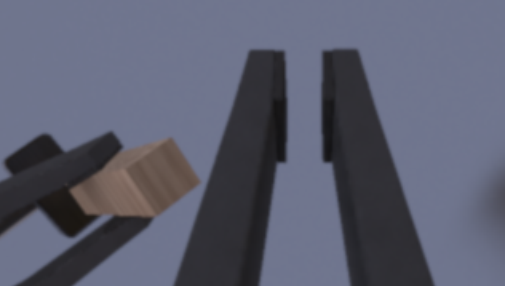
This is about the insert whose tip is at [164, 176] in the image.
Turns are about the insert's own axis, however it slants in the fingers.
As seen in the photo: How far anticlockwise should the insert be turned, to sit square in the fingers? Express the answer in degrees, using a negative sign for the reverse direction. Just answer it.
4
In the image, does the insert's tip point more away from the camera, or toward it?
toward
